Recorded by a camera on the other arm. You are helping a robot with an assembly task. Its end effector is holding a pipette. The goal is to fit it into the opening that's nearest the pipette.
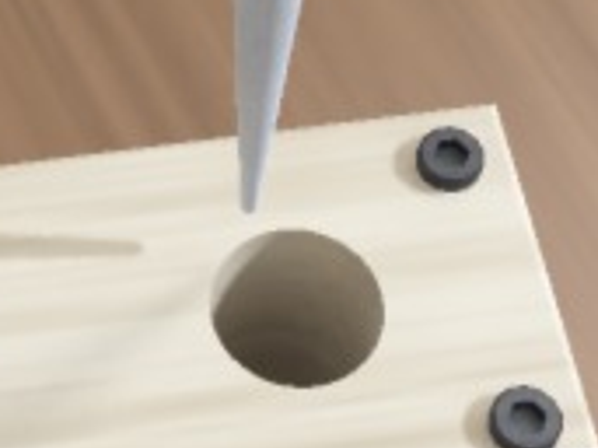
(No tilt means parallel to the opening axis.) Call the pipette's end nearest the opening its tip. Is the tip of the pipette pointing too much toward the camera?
Yes
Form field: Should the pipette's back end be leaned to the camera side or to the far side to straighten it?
The back end should be leaned 6° to the camera side.
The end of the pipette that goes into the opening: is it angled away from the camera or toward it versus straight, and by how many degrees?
Toward the camera, 6°
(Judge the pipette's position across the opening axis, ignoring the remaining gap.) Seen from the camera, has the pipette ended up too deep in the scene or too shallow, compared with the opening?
Too deep
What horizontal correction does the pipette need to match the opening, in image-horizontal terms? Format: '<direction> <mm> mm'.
right 5 mm
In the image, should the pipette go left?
No
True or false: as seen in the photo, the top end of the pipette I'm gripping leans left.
True
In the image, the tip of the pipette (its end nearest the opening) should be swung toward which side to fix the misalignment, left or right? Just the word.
left
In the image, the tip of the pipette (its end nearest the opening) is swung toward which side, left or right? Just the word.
right
